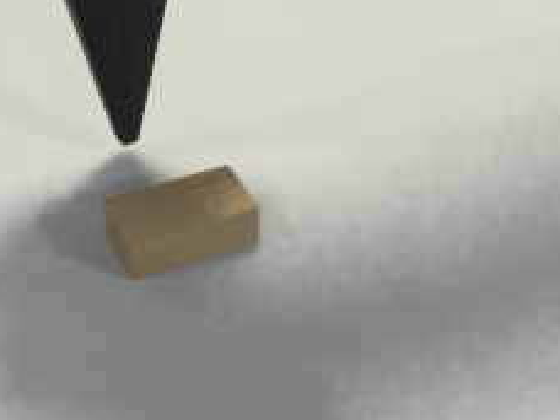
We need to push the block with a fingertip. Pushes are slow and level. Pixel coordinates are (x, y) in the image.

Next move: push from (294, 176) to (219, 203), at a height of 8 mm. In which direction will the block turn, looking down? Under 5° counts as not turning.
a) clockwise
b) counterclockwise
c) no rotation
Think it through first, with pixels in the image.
In the image, it goes mostly left.
The center of mass is at (181, 221).
The push's line passes through the center of mass.
Pushing left, through the center of mass, slides it with almost no turn.
Answer: c
